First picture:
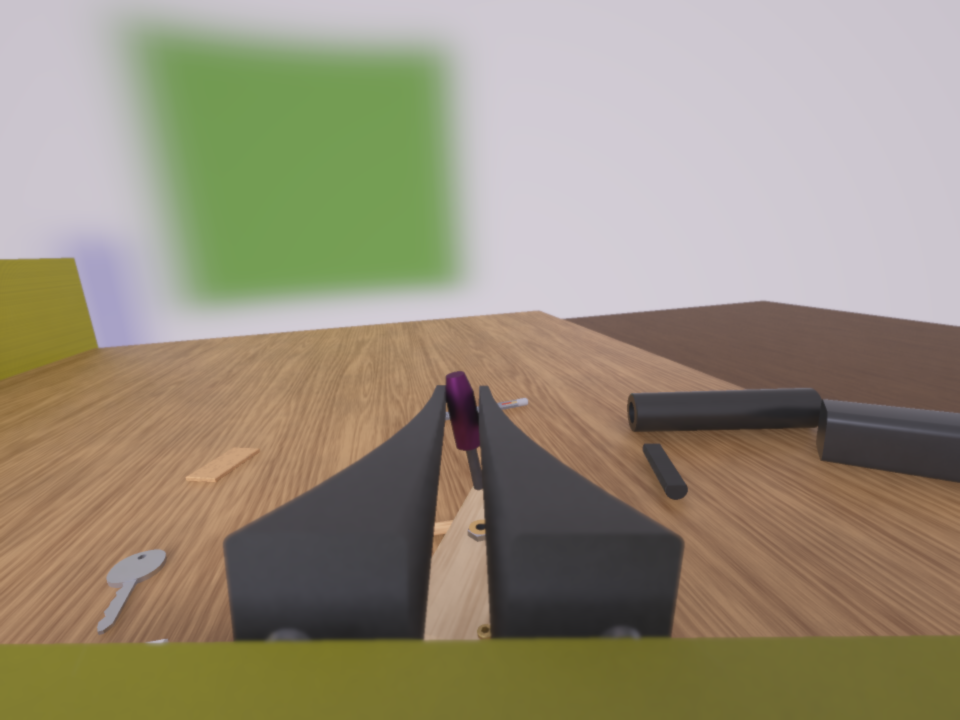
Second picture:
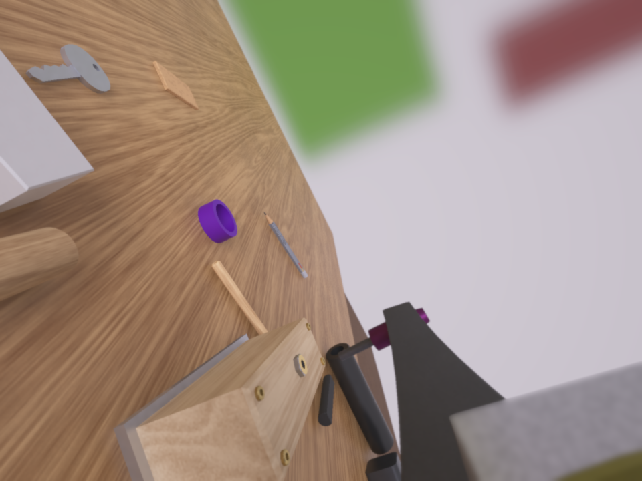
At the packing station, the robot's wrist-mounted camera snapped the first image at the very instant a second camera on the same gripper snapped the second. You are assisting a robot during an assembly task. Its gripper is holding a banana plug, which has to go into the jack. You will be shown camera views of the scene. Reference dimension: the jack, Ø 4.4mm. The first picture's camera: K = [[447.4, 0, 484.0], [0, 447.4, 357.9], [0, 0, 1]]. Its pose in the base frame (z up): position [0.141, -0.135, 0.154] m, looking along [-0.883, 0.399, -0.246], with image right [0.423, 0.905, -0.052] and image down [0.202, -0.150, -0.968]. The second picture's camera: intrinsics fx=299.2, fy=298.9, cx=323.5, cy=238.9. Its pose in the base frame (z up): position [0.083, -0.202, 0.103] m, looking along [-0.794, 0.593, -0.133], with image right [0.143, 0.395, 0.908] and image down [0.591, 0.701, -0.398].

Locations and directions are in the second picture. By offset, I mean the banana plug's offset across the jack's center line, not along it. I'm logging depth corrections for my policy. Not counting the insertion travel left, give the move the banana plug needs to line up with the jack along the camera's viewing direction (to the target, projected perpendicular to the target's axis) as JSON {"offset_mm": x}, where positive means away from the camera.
{"offset_mm": 3.5}
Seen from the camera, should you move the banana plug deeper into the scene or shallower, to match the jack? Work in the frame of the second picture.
Deeper
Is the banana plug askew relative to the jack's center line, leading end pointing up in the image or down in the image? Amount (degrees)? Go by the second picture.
Down, 5 deg
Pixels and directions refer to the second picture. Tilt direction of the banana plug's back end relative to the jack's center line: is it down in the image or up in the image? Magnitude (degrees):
Up, 5 deg
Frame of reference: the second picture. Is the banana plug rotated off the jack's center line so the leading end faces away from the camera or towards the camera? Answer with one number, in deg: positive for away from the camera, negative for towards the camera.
6
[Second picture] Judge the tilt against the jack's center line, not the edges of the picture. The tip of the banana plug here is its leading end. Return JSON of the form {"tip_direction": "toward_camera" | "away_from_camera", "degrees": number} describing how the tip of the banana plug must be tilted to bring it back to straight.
{"tip_direction": "toward_camera", "degrees": 6}
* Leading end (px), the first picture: [479, 488]
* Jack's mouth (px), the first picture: [481, 526]
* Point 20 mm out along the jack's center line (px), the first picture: [478, 479]
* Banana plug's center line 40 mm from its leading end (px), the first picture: [457, 384]
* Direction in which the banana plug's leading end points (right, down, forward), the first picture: [0.18, 0.94, 0.28]
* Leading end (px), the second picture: [339, 357]
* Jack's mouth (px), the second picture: [302, 364]
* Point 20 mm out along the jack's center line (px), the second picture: [340, 349]
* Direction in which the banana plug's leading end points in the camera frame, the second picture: [-0.84, 0.50, 0.20]
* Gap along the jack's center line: 19.0 mm
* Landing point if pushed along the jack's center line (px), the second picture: [302, 371]
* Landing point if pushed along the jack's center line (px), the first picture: [482, 534]
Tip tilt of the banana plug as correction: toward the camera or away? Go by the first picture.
As correction, the tip should be tilted 2° toward the camera.
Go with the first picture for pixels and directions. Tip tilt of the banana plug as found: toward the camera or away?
As found, the tip is tilted 2° away from the camera.
